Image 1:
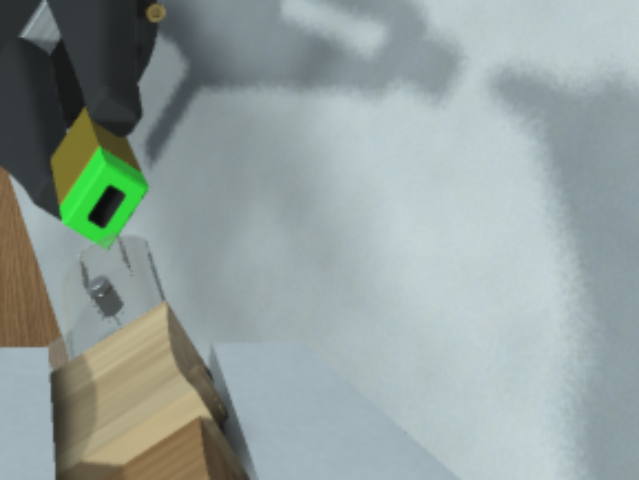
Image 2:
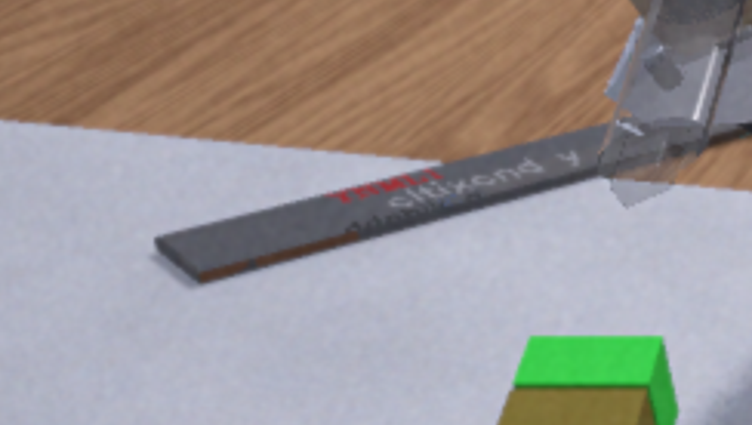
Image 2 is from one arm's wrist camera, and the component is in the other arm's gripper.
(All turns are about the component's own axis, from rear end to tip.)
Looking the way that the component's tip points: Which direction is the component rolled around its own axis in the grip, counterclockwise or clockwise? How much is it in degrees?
counterclockwise, 32°
